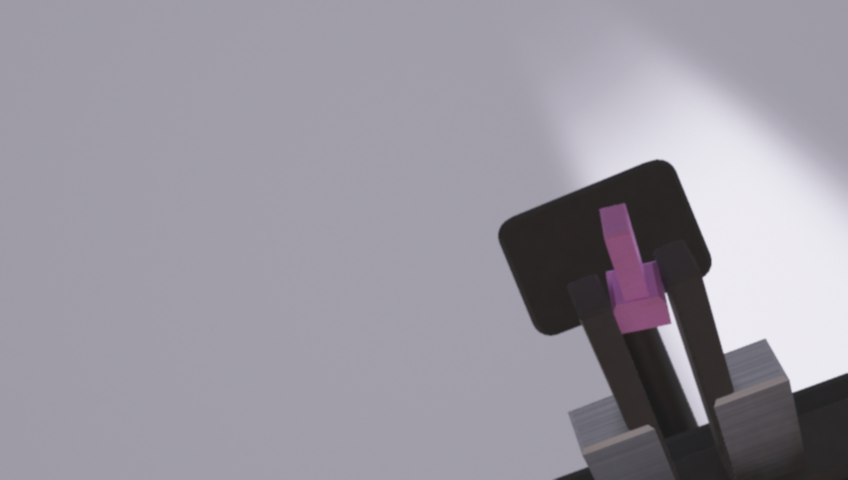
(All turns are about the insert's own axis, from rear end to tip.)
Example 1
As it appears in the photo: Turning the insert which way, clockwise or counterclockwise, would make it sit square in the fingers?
Counterclockwise
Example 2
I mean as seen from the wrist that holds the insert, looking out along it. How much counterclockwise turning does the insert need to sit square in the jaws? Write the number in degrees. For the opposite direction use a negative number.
-11
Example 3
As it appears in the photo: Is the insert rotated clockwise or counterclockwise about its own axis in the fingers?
Clockwise
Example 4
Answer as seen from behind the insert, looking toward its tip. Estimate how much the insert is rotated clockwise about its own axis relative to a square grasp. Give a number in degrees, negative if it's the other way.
-11
